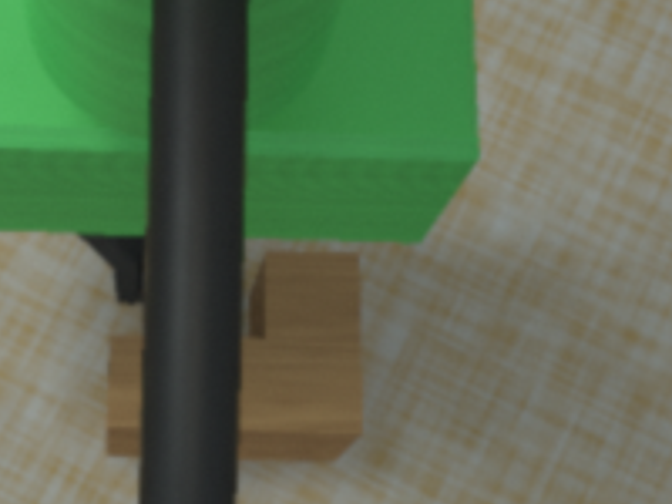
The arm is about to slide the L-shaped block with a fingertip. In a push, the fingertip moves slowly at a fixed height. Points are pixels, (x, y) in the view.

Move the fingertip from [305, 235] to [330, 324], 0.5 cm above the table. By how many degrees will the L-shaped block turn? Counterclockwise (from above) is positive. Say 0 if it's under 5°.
-15
